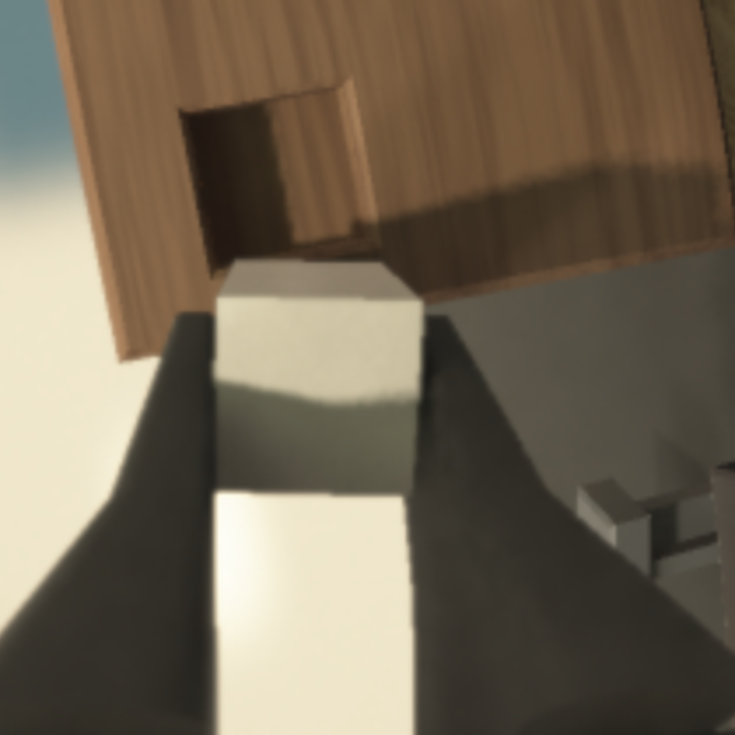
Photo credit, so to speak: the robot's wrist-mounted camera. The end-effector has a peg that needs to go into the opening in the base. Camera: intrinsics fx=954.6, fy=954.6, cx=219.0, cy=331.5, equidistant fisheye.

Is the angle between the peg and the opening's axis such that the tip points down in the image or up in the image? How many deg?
Up, 1°
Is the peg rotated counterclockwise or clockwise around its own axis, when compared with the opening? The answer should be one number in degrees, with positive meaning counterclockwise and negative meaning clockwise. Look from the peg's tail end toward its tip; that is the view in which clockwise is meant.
-11
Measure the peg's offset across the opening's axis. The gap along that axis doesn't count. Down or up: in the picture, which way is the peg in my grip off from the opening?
down
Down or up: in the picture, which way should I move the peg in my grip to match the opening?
up
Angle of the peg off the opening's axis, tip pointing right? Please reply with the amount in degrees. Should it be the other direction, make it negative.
4
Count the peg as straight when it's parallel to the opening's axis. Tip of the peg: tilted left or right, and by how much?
Right by 4°
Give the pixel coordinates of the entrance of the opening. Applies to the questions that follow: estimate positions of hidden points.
(281, 176)
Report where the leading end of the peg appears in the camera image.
(306, 333)
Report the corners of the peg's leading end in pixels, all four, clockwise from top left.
(235, 260), (381, 263), (375, 405), (233, 402)
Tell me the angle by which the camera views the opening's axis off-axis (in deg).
4°
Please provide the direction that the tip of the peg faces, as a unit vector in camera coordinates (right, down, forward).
[0.06, -0.17, 0.98]
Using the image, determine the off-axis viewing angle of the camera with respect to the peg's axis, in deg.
10°
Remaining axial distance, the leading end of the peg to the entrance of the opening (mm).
Can't tell exactly from nearly end-on: roughly 2 to 15 mm. A side view would settle it.
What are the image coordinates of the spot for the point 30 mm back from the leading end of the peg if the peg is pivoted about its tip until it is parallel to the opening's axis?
(338, 383)
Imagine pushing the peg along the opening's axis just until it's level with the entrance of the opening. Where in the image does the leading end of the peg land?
(304, 329)
